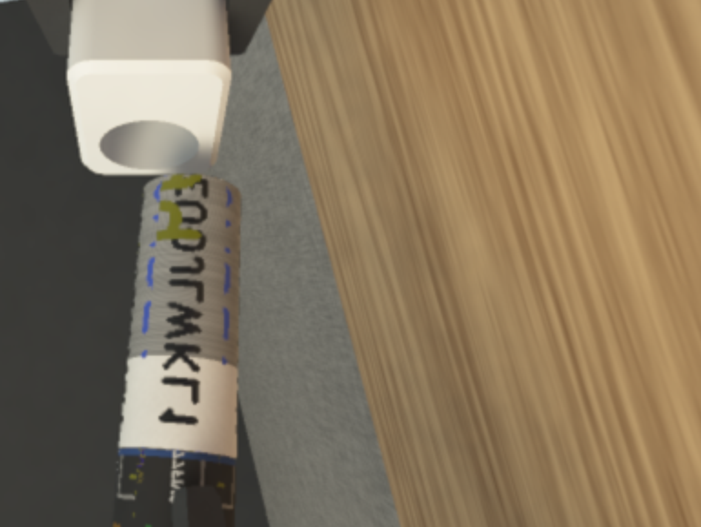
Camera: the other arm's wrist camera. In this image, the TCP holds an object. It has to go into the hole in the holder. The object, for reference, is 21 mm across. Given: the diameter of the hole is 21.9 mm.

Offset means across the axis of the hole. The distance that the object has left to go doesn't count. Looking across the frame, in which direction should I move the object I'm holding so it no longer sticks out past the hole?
To the left.
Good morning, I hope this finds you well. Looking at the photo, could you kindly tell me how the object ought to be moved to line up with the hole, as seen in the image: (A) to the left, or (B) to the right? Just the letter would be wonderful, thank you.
A
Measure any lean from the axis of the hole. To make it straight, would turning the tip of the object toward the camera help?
No
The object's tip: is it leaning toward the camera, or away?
toward
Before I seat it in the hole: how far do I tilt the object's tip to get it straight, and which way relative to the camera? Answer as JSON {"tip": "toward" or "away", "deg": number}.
{"tip": "away", "deg": 2.0}
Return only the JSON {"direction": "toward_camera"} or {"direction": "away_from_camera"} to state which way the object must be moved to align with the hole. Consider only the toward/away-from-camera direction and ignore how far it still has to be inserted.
{"direction": "toward_camera"}
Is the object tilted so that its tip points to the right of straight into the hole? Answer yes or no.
yes
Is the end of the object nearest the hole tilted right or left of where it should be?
right
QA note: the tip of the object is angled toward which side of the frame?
Right
